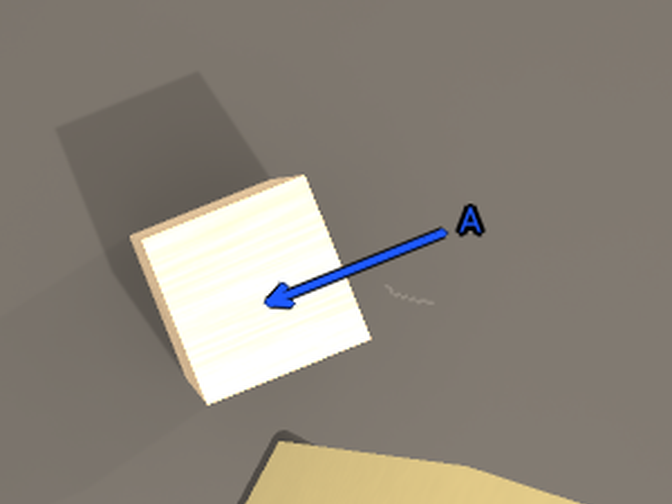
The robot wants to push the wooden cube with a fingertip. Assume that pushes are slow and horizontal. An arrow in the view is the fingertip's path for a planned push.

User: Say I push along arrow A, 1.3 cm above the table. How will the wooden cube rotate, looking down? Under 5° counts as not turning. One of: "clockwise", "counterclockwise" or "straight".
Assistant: clockwise

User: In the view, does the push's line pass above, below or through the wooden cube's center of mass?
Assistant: Below it

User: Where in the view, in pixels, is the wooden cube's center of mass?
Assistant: (241, 283)

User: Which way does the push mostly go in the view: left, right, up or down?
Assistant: left

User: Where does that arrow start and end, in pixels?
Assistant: From (442, 232) to (270, 302)
